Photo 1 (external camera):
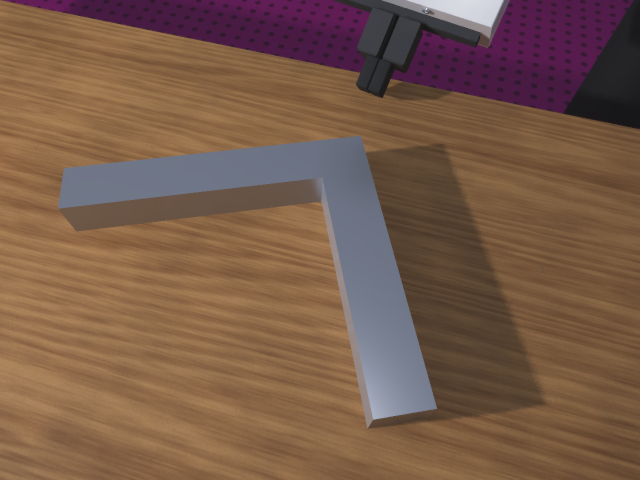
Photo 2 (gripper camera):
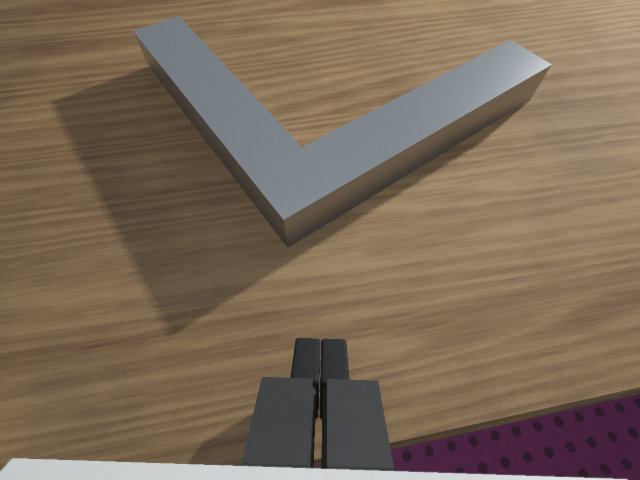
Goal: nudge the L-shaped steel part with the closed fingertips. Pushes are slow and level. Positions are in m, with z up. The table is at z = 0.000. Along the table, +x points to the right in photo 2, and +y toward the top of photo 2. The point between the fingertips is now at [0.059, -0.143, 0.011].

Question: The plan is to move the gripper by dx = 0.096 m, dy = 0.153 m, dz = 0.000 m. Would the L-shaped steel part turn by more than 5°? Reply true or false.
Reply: true

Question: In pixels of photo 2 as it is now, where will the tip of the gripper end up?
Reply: [492, 72]

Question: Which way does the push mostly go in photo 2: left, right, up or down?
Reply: up

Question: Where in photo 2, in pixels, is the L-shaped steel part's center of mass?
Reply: [322, 118]

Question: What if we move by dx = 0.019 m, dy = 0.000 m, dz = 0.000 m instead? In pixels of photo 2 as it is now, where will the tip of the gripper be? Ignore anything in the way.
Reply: [375, 355]

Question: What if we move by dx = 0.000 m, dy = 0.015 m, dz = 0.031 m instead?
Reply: [319, 278]

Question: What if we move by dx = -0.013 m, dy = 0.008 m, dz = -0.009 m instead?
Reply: [286, 339]

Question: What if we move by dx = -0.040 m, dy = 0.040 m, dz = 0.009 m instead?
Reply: [214, 240]

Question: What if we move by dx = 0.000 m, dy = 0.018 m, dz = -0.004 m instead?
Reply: [320, 310]
